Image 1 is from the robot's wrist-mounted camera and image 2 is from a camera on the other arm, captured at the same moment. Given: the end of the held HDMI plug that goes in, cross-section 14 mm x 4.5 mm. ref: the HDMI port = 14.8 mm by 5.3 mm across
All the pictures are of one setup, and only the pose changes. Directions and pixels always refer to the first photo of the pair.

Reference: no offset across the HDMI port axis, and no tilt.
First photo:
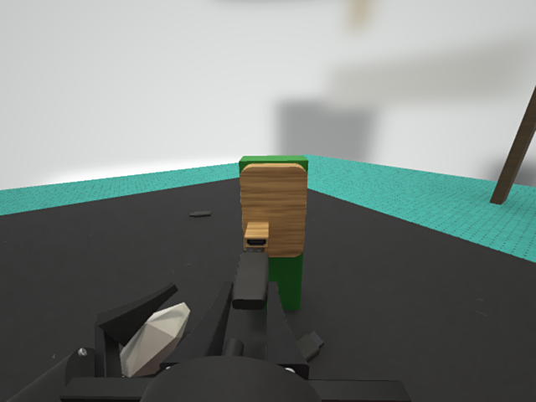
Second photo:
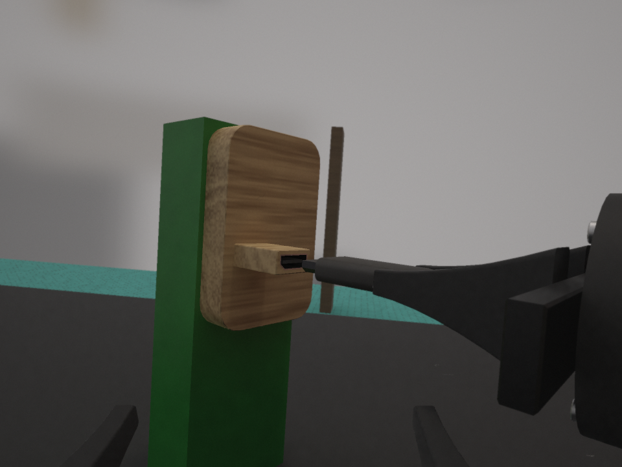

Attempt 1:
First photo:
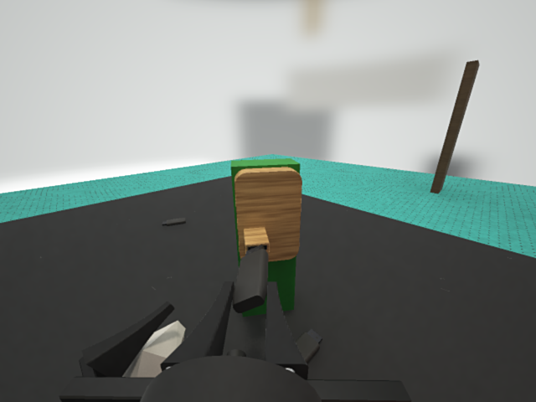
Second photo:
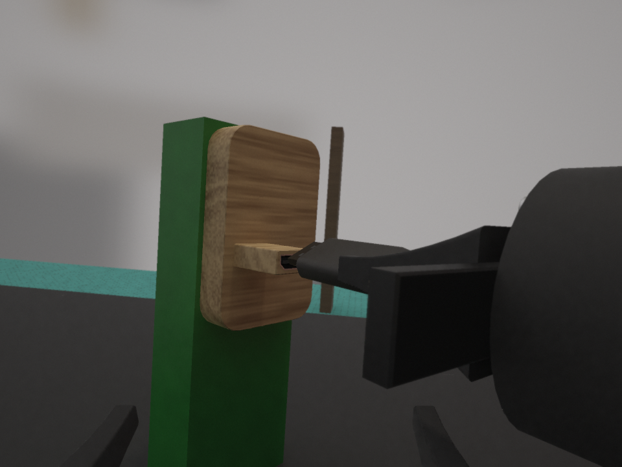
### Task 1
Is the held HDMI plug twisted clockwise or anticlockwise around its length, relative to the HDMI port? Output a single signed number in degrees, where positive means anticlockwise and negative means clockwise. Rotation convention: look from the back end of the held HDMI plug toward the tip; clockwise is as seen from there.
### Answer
27
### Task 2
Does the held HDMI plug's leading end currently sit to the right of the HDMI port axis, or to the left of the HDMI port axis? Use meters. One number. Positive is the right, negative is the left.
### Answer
-0.0017
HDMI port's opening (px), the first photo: (257, 249)

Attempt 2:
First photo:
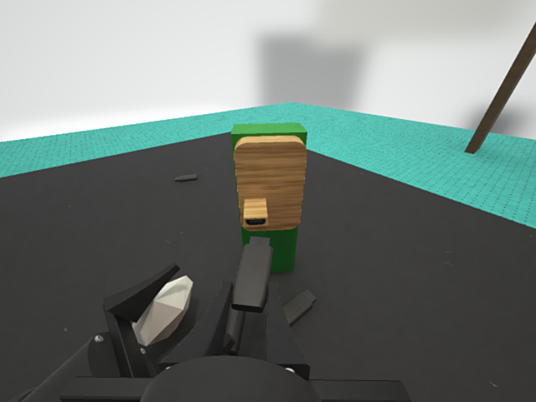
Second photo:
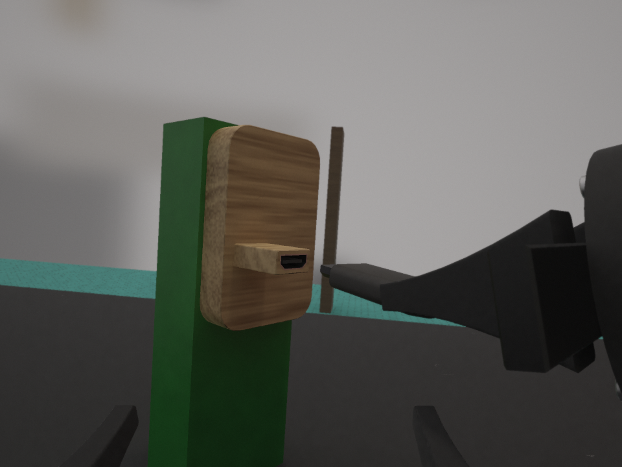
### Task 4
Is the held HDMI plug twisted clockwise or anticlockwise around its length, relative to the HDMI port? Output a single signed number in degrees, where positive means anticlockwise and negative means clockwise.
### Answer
0
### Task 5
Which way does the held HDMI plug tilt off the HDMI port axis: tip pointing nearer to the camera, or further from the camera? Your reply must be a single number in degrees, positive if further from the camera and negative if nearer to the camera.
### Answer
-4
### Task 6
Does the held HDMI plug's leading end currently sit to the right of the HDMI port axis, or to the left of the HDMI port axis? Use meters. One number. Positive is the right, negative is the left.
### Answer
0.0032
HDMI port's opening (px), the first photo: (255, 222)

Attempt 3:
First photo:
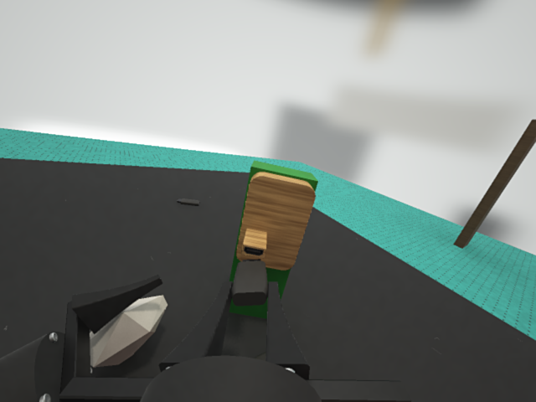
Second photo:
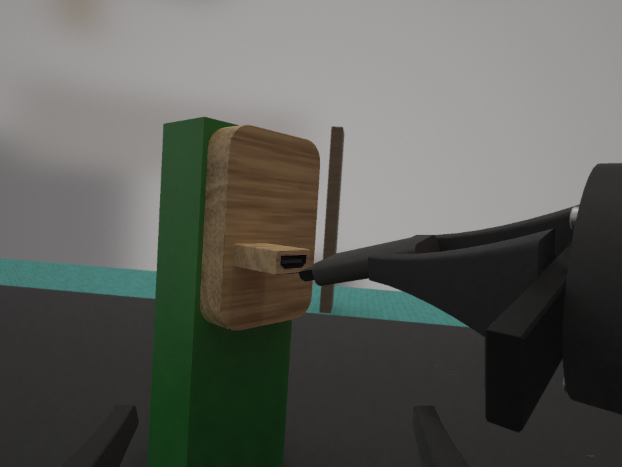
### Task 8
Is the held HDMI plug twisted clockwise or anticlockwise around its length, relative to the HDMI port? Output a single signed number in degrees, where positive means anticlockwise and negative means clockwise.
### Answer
13
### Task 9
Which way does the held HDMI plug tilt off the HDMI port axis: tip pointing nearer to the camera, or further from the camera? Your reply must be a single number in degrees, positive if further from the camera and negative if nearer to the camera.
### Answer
16
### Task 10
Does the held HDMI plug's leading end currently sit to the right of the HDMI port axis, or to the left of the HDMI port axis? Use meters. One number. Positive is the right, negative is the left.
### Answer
-0.0001
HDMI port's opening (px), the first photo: (253, 251)
